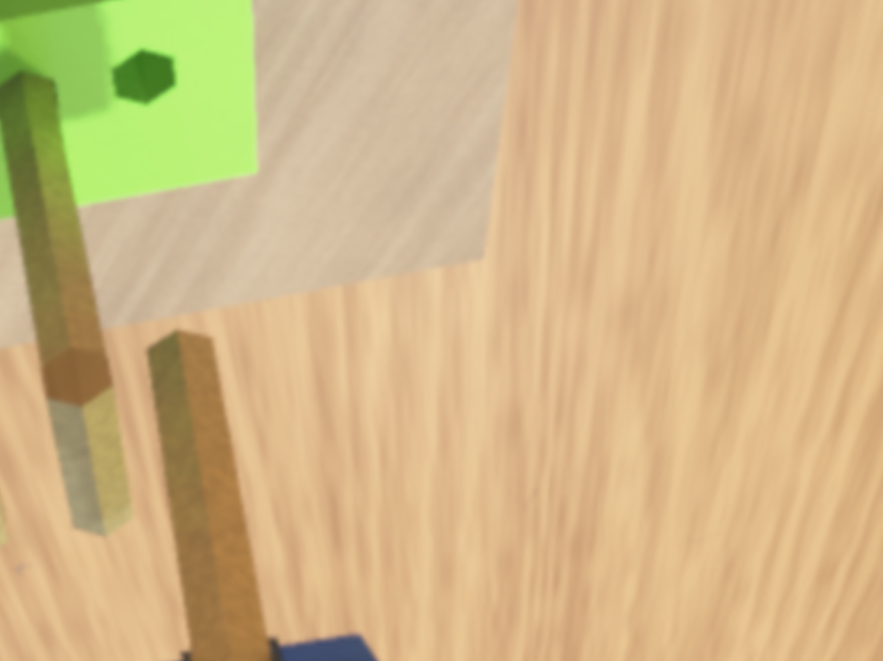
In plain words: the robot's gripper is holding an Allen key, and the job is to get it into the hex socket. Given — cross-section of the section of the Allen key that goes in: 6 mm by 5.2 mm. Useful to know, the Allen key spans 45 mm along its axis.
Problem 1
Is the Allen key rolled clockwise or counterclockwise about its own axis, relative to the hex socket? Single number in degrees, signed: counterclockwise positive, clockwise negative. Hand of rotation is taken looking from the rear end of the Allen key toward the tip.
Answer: 2

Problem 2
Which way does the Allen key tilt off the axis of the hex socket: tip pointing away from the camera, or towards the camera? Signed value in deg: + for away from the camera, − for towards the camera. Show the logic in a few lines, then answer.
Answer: If it were straight, the Allen key would be seen about 50° from end-on
It's seen about 45° from end-on
Its rear end leans 50 - 45 = 5° towards the camera, so its tip points away from the camera
Final answer: 5

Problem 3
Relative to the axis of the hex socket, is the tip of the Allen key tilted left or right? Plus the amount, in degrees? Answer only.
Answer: right, 2°
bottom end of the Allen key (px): (180, 353)
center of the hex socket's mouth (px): (144, 77)
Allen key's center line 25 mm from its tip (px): (223, 610)
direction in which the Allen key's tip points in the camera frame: [-0.09, -0.79, 0.60]
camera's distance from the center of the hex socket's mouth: 15.3 cm
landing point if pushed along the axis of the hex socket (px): (118, 82)
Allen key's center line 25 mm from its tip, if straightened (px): (242, 623)
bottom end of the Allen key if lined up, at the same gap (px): (210, 347)
